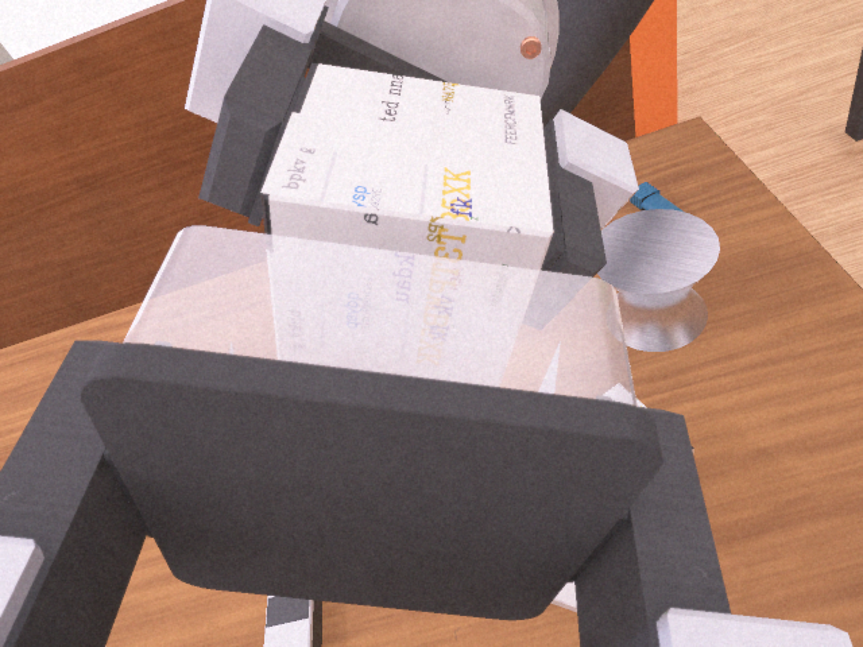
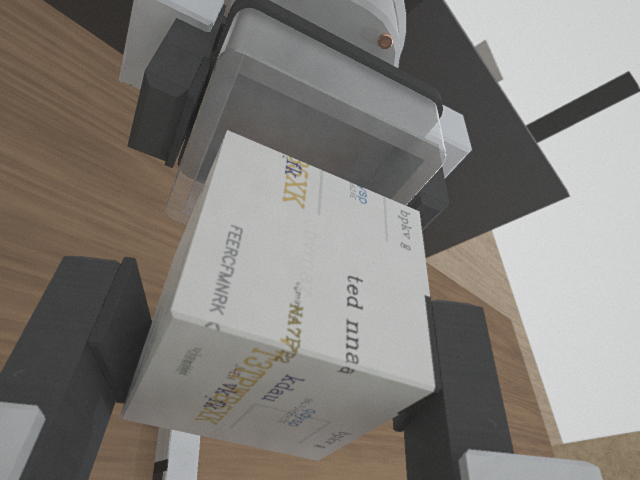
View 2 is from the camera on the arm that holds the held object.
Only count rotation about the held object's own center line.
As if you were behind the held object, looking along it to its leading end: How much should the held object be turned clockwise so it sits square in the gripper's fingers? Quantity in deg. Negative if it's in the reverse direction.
-19
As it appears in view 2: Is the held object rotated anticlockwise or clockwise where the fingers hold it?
Clockwise
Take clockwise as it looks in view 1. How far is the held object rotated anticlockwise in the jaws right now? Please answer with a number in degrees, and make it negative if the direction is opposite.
19
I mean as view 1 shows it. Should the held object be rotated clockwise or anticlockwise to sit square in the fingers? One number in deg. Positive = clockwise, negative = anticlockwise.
19
